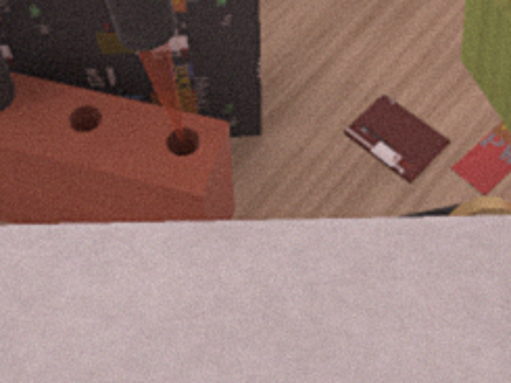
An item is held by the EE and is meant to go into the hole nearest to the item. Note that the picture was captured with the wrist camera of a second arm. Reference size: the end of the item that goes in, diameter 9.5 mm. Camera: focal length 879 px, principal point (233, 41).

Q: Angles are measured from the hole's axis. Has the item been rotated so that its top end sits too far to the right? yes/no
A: no
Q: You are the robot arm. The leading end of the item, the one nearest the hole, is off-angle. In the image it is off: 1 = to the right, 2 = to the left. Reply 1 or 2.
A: 1
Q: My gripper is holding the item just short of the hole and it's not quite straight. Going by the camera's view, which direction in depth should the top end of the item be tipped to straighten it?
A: Toward the camera
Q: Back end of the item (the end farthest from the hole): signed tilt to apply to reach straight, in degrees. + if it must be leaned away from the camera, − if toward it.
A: -3°
